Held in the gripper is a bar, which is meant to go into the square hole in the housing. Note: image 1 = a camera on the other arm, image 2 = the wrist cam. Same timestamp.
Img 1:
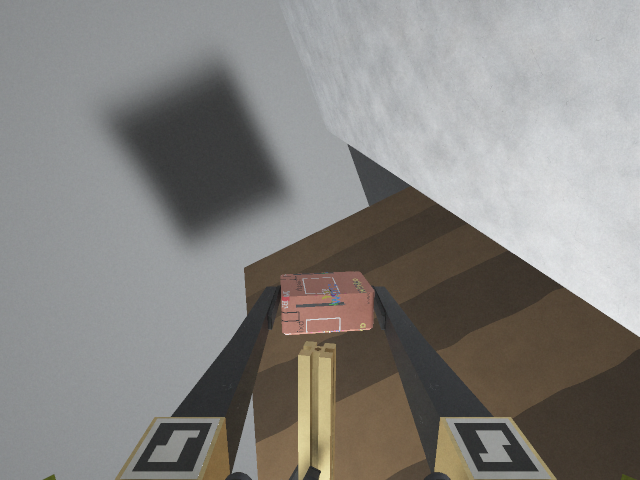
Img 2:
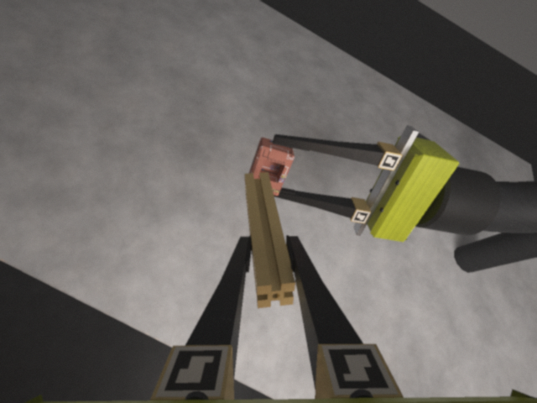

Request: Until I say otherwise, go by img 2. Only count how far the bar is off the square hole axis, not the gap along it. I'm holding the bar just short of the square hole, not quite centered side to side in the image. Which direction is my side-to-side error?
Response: Leftward.
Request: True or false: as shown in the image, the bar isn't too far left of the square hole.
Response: False
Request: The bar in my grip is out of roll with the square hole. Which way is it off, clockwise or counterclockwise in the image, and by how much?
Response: Counterclockwise, by 18°.
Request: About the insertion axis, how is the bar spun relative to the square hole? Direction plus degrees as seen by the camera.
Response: CCW 18°
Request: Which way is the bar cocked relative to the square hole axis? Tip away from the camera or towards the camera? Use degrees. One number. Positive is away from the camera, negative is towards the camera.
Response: -1
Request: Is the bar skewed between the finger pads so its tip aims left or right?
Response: Left
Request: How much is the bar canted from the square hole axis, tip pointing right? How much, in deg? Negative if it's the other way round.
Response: -7
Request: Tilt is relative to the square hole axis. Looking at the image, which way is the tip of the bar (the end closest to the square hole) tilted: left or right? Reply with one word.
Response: left
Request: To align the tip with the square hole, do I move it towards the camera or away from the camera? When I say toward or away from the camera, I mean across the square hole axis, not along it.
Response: Away
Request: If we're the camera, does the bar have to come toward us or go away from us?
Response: away from us
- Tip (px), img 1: [317, 349]
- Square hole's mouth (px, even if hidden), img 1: [320, 320]
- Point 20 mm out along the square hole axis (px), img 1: [320, 351]
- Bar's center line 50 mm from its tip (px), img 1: [317, 423]
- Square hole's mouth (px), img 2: [271, 171]
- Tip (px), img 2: [256, 182]
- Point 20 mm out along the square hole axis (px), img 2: [272, 182]
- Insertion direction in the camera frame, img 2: [-0.01, -0.59, 0.81]
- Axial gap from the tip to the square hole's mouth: 27 mm
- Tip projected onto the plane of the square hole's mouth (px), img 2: [257, 167]
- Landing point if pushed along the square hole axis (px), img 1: [317, 308]
